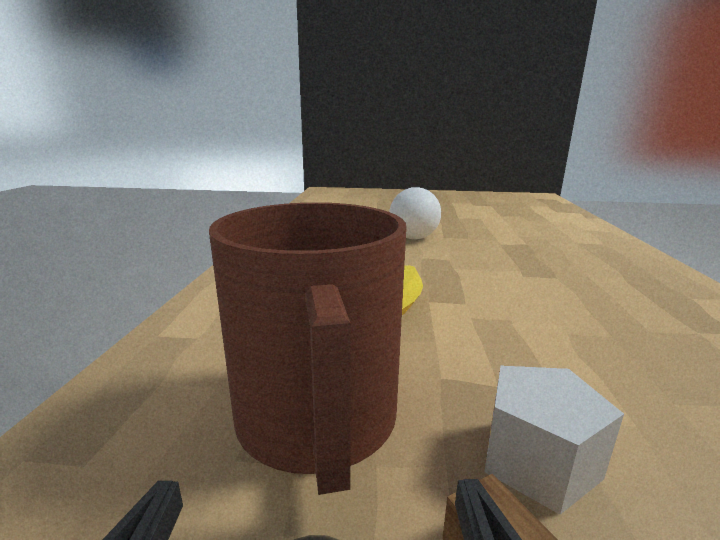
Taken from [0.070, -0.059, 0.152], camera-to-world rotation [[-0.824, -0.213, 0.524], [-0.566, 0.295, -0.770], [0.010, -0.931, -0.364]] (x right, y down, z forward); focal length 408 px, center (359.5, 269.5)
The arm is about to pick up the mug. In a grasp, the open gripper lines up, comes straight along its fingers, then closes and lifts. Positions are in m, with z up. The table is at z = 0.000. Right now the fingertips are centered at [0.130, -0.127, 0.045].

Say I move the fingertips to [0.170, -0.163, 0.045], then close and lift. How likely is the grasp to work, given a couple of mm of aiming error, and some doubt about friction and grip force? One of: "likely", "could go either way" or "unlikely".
likely

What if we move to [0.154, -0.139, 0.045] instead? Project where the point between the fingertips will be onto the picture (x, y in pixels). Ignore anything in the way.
[289, 434]

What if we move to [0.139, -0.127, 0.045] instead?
[298, 478]
